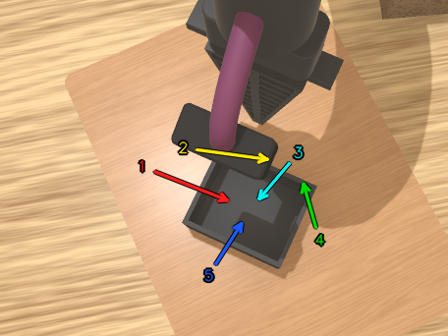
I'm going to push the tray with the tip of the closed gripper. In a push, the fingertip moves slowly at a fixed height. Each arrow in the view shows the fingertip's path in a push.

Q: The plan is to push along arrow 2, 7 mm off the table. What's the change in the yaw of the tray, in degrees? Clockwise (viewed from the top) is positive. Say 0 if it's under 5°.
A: 37

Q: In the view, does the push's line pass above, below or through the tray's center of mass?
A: Above it

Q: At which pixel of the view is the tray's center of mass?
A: (250, 208)
